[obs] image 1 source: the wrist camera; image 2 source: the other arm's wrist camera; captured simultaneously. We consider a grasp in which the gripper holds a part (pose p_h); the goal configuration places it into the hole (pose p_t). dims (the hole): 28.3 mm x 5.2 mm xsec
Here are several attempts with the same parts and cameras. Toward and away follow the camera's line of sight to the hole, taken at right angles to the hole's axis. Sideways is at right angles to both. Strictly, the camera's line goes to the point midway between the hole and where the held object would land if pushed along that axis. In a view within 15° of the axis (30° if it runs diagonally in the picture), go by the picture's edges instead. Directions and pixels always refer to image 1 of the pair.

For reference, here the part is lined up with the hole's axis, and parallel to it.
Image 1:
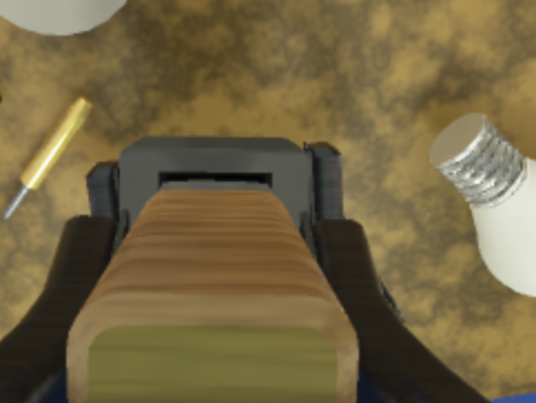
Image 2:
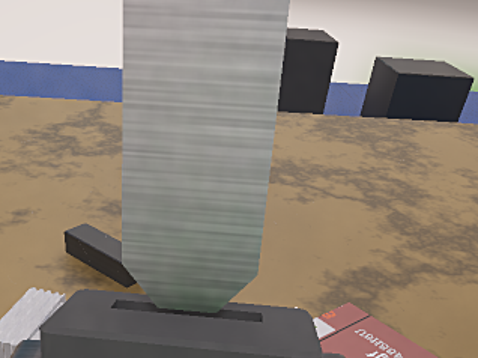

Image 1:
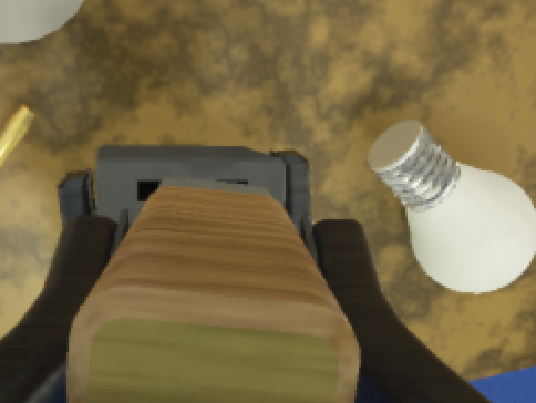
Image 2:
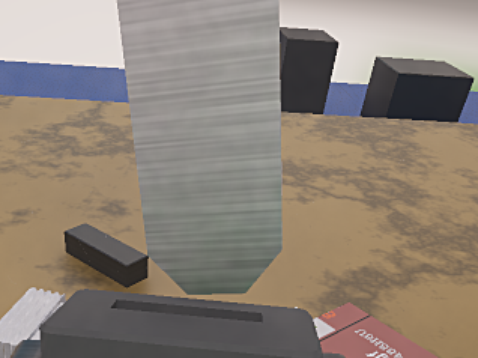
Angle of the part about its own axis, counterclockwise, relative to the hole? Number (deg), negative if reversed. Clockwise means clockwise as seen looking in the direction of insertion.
-5
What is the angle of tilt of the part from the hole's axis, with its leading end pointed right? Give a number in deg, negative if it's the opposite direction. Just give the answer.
+8
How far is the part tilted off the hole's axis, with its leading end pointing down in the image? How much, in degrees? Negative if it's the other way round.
0
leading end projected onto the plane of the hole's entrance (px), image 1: x=213, y=181
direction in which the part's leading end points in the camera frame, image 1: [-0.02, -0.21, 0.98]

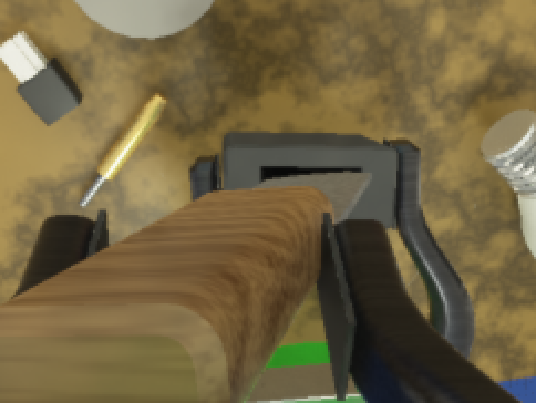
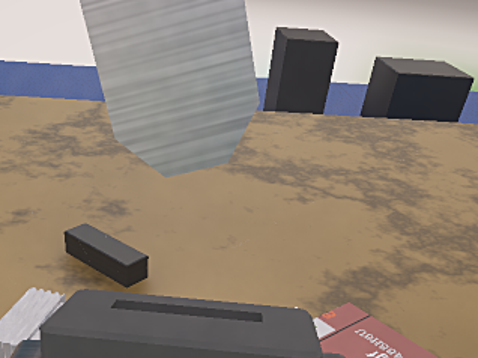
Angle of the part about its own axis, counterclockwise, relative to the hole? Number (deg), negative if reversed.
+7
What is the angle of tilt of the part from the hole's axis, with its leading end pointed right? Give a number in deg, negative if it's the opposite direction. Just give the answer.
+16
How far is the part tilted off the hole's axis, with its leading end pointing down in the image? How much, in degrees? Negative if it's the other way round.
-1
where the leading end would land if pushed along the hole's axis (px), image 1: x=310, y=164
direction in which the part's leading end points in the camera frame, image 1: [0.25, -0.22, 0.94]

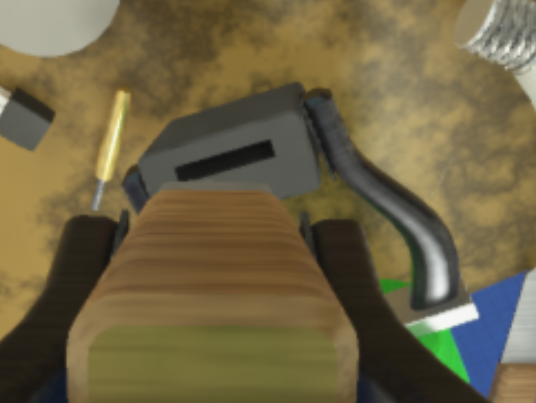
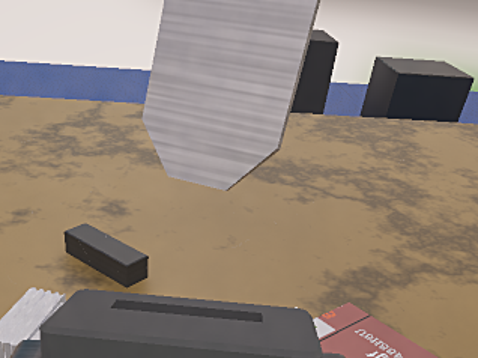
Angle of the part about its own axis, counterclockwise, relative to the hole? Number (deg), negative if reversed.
-19
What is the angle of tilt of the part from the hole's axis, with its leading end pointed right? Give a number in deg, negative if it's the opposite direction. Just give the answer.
-3
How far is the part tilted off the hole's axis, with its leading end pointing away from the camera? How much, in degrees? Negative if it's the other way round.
+11
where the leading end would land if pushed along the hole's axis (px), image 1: x=225, y=159
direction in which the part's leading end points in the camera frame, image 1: [-0.02, -0.21, 0.98]

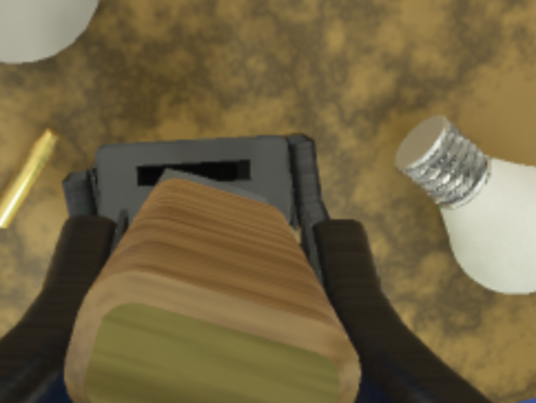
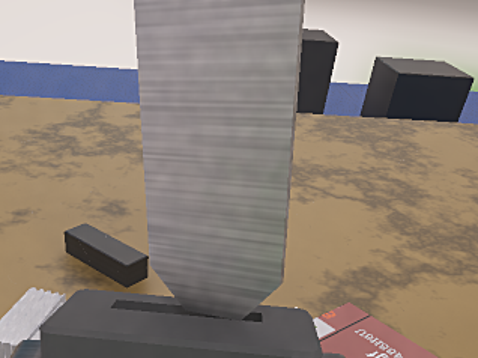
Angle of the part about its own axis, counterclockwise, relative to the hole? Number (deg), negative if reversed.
-20
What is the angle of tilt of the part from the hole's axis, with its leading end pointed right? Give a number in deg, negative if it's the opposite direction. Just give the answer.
+4
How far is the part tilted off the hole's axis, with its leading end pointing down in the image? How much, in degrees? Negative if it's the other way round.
-6
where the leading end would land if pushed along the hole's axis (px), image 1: x=215, y=182
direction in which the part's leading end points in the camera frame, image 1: [-0.02, -0.21, 0.98]

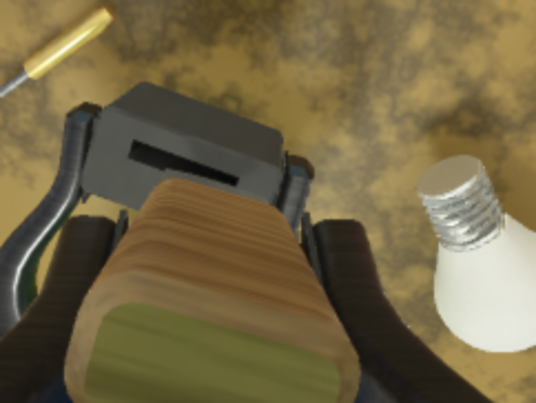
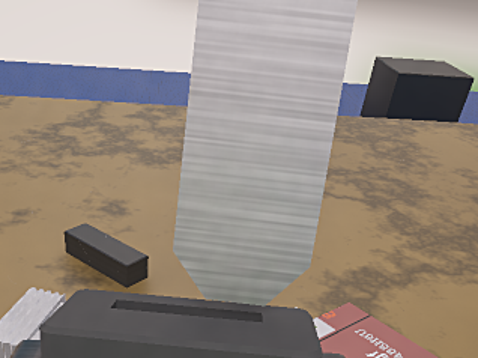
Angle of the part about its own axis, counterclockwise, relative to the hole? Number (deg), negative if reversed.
+3
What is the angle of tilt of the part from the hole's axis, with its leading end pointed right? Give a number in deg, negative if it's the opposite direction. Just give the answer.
-1
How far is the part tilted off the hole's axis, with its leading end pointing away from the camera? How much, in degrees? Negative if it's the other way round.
+9
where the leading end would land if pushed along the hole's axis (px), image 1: x=216, y=180
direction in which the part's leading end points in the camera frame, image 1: [-0.02, -0.21, 0.98]
